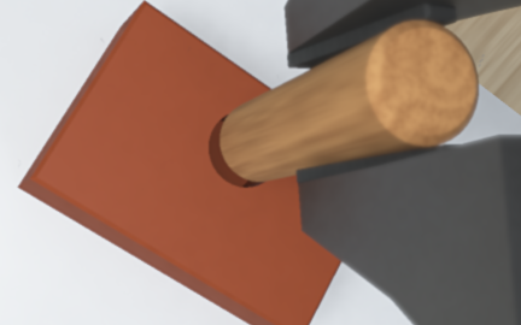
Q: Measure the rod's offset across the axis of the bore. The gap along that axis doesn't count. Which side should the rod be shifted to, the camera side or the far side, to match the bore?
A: The far side, 1.5 mm.

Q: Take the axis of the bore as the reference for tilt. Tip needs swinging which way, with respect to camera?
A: Toward the camera.

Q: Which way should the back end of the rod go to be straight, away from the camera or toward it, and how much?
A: Away from the camera, 3.4 degrees.
